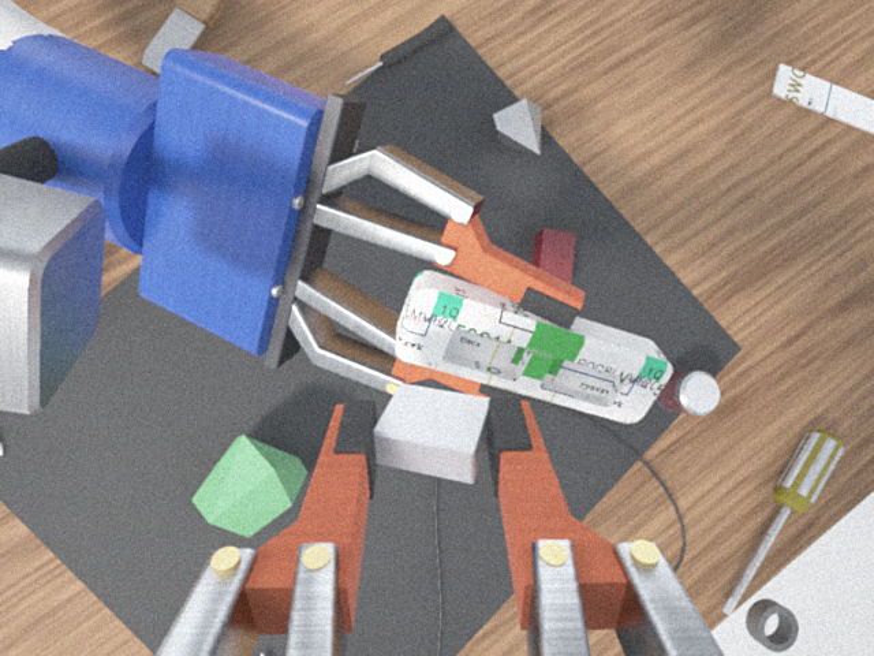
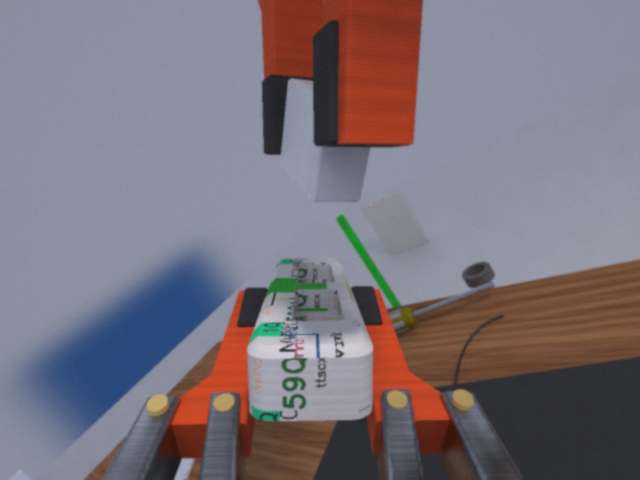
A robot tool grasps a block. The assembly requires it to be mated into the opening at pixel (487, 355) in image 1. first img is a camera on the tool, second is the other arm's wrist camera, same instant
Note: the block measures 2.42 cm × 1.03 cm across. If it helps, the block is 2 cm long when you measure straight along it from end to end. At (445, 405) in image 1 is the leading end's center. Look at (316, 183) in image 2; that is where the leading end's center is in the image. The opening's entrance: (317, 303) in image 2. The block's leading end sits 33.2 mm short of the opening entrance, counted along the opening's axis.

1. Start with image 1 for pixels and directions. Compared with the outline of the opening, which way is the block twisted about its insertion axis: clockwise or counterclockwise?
It's twisted counterclockwise.
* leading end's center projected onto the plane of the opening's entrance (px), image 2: (317, 325)

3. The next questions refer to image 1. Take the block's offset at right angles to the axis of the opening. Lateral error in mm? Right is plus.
-14.0 mm

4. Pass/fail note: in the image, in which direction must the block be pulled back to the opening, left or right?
Right
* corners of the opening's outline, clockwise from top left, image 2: (295, 289), (337, 289), (345, 320), (291, 321)

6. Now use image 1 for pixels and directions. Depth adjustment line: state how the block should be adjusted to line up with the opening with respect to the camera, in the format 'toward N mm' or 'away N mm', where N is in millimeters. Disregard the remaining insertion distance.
away 8.0 mm

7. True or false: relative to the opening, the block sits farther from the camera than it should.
False
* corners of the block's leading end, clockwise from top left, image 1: (402, 384), (489, 398), (488, 426), (404, 411)
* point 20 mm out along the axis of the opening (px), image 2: (316, 231)
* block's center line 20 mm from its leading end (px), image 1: (422, 458)

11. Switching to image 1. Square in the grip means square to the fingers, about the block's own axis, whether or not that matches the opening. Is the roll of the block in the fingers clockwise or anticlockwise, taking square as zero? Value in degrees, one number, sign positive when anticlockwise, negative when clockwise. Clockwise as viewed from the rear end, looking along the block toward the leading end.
0
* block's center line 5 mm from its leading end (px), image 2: (319, 160)

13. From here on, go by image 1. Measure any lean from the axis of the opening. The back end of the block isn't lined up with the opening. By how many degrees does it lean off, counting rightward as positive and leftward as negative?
-18°

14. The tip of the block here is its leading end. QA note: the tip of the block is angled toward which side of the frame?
Right
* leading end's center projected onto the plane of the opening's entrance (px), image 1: (440, 340)
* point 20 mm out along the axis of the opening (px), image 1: (495, 392)

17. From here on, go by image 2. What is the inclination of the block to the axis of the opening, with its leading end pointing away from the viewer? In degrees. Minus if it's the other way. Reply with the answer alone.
+17

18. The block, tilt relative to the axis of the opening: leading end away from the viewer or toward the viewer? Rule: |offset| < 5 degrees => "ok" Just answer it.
away
